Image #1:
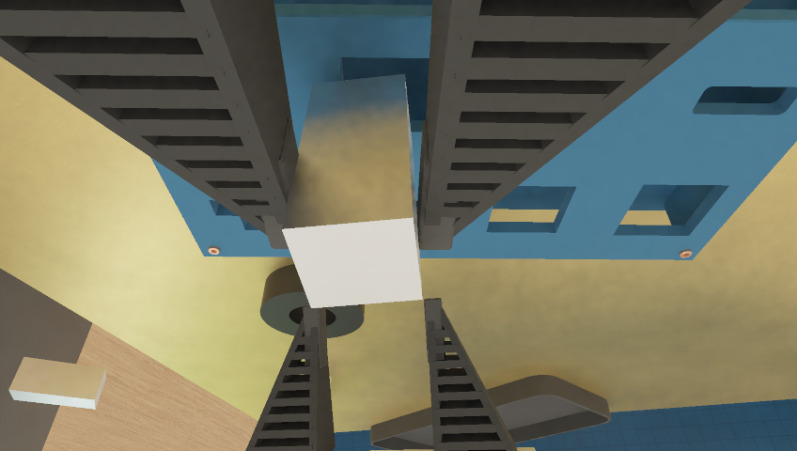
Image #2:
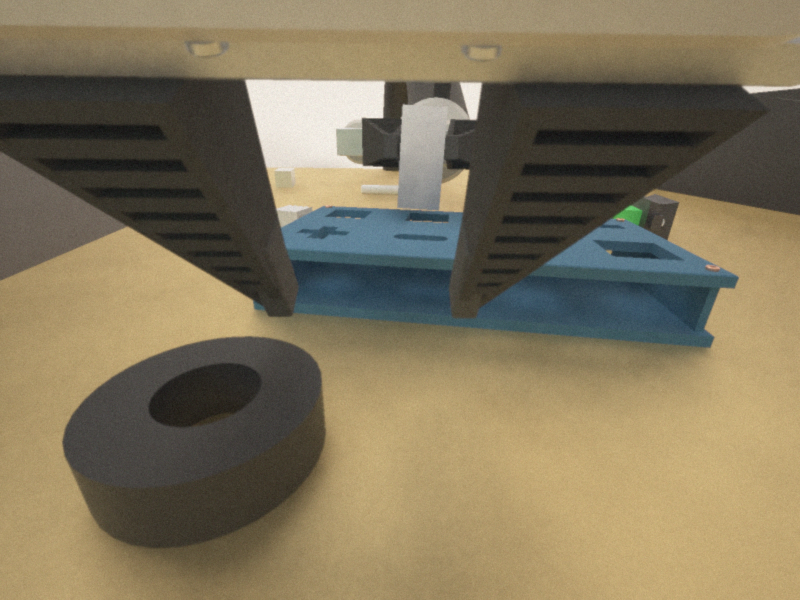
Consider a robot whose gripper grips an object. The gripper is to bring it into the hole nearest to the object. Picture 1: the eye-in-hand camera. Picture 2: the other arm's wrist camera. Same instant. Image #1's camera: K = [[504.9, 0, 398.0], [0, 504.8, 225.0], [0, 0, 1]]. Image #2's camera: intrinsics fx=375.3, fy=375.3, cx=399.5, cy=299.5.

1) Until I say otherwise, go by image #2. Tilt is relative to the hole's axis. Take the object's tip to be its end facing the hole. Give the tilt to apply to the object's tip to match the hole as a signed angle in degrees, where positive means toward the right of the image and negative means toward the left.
+2°
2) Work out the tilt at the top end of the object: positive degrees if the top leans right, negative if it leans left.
+2°
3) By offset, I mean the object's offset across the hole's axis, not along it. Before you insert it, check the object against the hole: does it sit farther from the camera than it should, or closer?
Closer
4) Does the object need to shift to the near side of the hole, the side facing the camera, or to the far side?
far
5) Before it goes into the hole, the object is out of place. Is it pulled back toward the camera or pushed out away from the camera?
Pulled back
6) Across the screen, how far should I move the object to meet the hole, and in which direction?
5.9 mm to the right
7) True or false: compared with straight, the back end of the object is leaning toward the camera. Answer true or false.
false
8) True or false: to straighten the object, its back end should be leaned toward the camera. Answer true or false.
true
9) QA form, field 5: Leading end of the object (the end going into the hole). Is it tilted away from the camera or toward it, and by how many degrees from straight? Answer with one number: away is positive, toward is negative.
-9°
